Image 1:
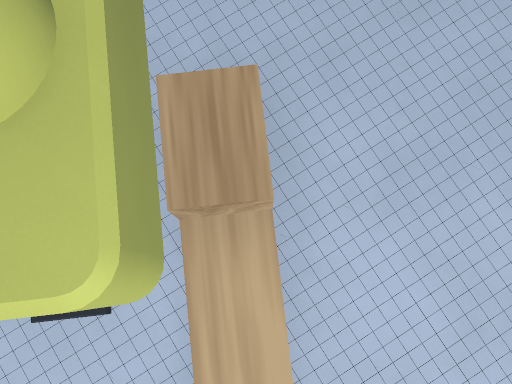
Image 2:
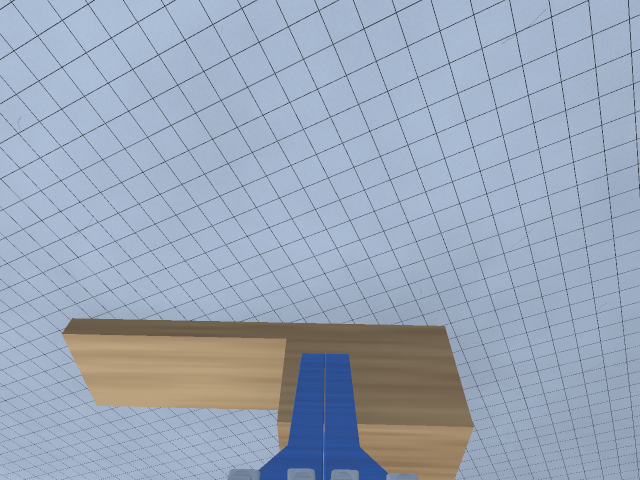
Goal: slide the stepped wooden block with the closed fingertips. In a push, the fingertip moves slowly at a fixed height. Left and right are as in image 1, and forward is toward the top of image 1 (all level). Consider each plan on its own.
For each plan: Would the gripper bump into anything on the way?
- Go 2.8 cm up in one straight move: No
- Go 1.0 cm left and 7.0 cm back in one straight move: No
